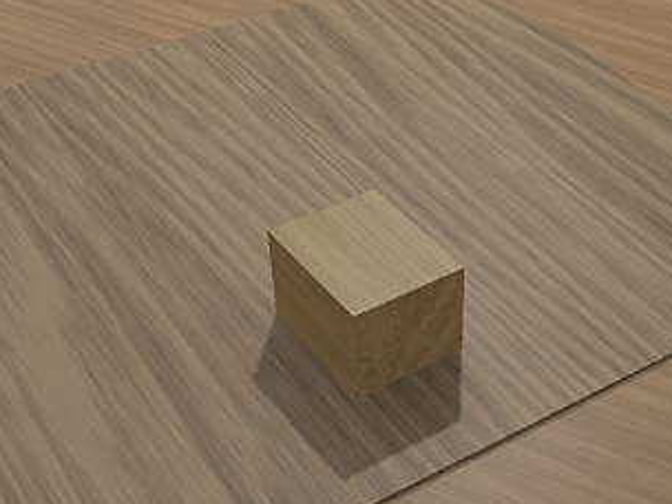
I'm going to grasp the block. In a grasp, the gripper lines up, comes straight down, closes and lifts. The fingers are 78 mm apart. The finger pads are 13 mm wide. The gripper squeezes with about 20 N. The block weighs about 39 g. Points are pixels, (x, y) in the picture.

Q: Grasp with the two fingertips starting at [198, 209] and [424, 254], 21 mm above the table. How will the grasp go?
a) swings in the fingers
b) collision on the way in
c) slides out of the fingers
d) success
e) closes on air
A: b
